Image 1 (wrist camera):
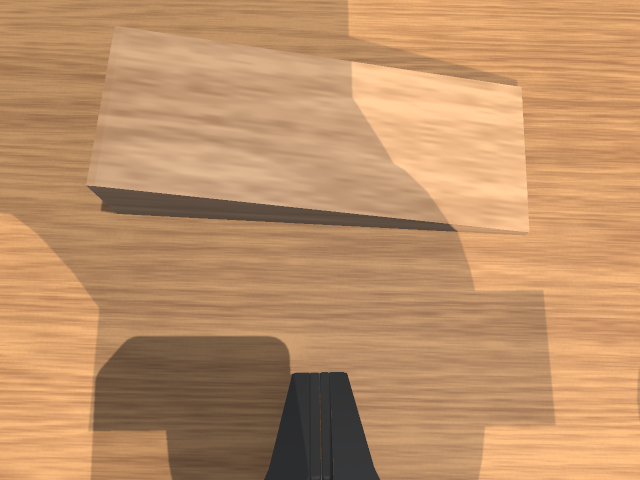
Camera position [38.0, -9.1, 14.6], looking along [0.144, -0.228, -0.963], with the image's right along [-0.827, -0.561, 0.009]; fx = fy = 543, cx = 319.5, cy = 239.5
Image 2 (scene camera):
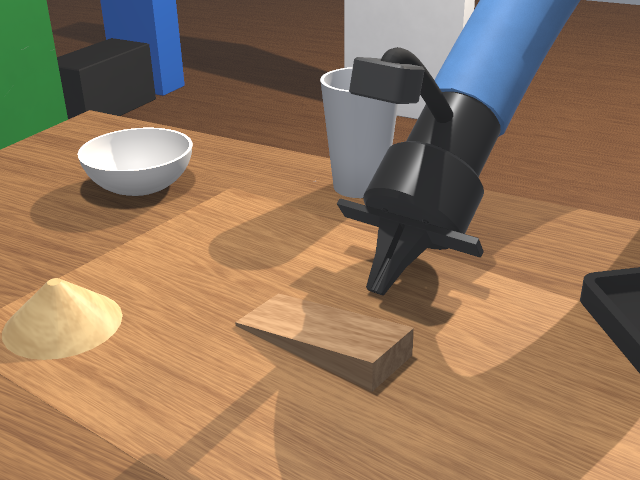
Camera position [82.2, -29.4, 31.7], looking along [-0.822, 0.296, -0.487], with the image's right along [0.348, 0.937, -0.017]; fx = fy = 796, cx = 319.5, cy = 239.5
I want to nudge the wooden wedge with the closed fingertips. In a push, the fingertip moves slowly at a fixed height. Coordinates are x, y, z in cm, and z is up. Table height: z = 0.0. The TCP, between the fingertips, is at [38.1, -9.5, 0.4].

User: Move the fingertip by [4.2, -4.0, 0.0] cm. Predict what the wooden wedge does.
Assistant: It slides along with almost no turn.
